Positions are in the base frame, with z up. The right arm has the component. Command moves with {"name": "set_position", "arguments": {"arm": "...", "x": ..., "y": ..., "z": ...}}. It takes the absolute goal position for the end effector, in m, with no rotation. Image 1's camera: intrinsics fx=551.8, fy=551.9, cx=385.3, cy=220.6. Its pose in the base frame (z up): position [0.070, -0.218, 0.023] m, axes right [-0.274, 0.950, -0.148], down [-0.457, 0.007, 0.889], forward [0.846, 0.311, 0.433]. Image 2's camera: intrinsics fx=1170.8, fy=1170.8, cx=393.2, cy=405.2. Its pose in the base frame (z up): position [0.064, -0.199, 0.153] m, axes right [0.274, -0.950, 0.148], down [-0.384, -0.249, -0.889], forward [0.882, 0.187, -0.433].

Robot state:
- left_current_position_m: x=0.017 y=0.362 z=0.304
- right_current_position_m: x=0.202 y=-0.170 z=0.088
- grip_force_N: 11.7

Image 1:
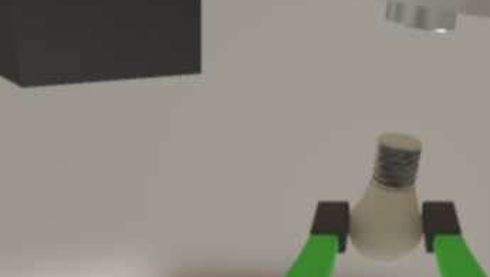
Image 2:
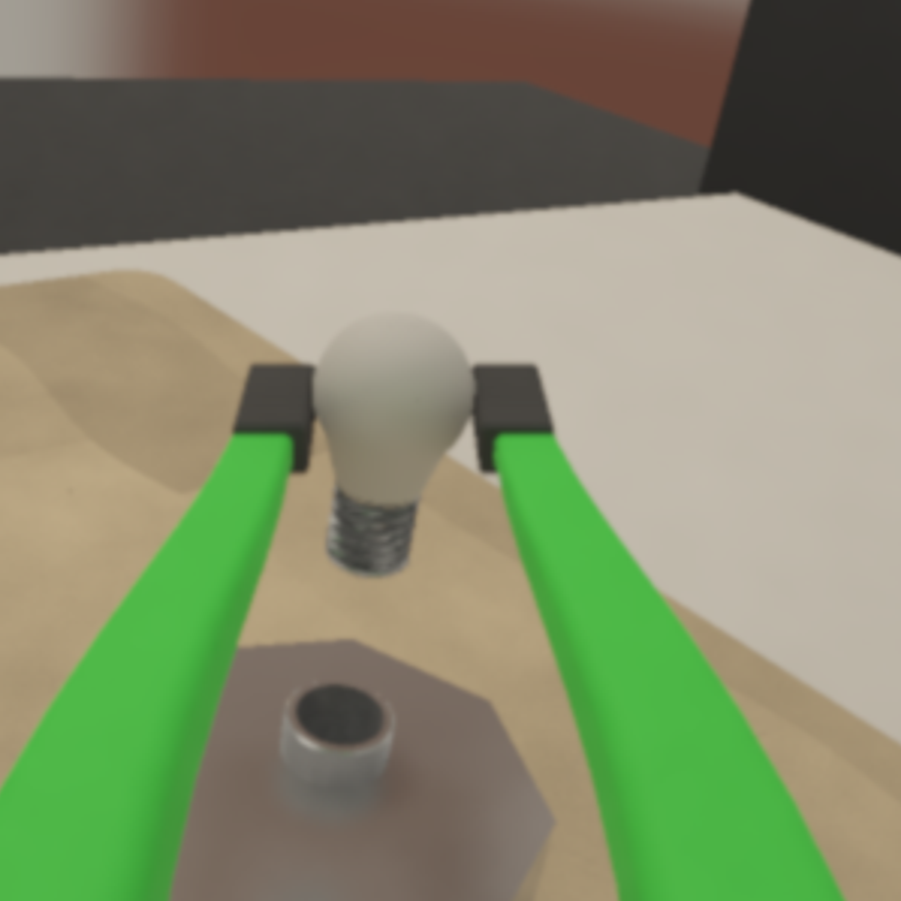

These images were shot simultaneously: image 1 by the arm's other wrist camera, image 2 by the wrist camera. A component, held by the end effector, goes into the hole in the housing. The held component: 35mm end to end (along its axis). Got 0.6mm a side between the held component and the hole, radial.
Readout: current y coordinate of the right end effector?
-0.170
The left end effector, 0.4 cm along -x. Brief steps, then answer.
Now at x=0.017 y=0.362 z=0.304
Move by x=-0.004 y=0.000 z=0.000
x: 0.017 - 0.004 = 0.013
y: 0.362 + 0.000 = 0.362
z: 0.304 + 0.000 = 0.304
Answer: {"name": "set_position", "arguments": {"arm": "left", "x": 0.013, "y": 0.362, "z": 0.304}}
